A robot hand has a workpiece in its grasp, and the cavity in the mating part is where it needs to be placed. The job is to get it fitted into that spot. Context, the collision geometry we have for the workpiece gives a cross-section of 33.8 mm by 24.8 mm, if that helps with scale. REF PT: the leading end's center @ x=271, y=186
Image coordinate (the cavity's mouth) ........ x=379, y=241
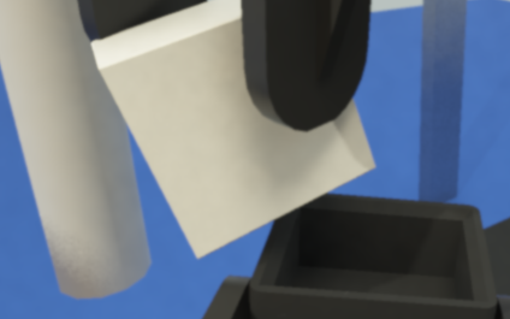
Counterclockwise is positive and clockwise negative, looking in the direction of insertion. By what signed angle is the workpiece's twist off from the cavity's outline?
+31°
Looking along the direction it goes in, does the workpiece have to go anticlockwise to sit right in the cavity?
No
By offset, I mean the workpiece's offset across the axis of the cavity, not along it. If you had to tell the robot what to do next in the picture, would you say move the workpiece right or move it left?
I'd say move it right.
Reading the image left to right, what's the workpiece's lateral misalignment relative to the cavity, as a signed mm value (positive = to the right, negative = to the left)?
-21 mm
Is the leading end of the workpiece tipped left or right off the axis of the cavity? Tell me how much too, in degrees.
right, 20°
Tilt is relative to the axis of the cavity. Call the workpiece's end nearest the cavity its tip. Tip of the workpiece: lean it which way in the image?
Left
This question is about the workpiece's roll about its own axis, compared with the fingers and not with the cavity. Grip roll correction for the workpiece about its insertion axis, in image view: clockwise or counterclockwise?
counterclockwise
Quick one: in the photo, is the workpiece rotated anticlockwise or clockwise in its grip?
It's rotated clockwise in its grip.
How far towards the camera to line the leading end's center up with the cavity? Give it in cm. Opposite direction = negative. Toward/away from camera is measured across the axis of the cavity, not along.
0.5
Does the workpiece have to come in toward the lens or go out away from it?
in
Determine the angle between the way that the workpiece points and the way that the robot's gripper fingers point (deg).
19°
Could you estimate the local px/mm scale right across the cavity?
5.1
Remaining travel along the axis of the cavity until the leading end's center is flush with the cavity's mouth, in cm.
0.9 cm
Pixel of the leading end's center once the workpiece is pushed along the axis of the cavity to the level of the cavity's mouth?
x=271, y=226
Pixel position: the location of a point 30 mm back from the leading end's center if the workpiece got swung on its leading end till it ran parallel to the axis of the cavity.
x=272, y=34
